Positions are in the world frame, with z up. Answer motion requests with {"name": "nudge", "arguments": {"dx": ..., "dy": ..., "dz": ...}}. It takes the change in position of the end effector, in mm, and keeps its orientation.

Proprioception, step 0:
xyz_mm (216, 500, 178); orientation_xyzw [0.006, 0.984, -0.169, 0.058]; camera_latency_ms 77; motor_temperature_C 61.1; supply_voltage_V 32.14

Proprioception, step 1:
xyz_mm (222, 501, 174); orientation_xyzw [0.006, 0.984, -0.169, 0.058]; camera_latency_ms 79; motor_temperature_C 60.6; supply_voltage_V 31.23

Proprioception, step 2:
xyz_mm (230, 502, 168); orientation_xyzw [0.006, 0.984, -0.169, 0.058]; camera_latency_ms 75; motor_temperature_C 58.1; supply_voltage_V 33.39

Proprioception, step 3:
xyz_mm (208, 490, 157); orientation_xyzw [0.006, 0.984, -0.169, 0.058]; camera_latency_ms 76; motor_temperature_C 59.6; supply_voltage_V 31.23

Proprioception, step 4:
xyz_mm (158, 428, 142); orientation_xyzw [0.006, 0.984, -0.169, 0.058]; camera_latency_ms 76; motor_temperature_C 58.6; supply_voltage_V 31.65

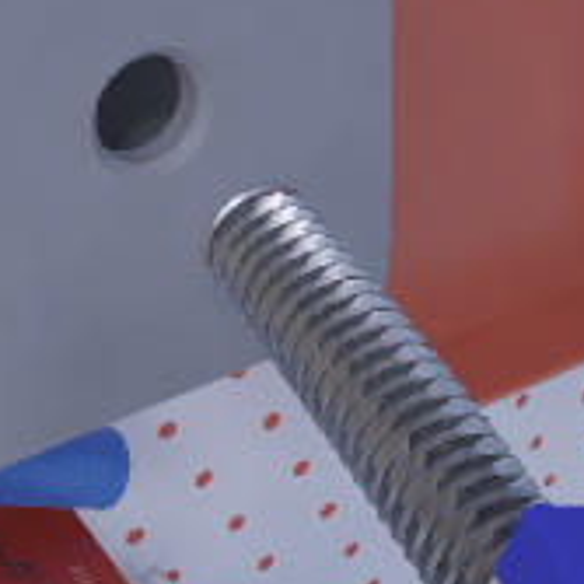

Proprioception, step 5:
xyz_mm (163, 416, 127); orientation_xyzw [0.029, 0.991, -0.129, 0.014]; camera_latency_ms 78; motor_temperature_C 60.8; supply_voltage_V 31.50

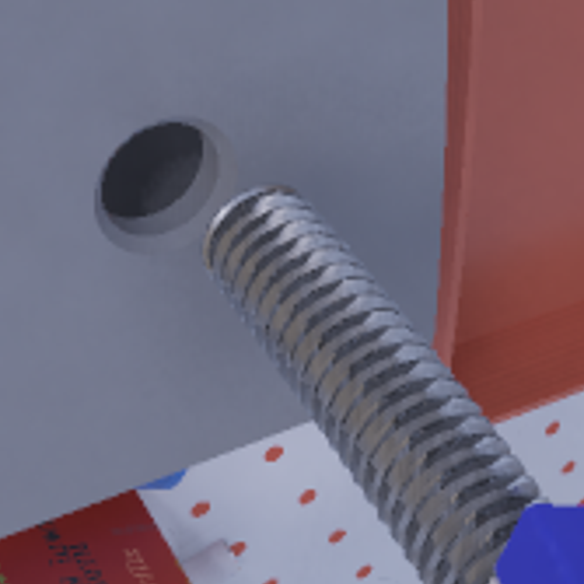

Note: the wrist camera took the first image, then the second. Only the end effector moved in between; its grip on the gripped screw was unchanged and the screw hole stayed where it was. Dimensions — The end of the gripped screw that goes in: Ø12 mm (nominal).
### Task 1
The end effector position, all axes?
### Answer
(163, 416, 127)
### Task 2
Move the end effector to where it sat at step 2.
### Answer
{"name": "nudge", "arguments": {"dx": 67, "dy": 86, "dz": 41}}
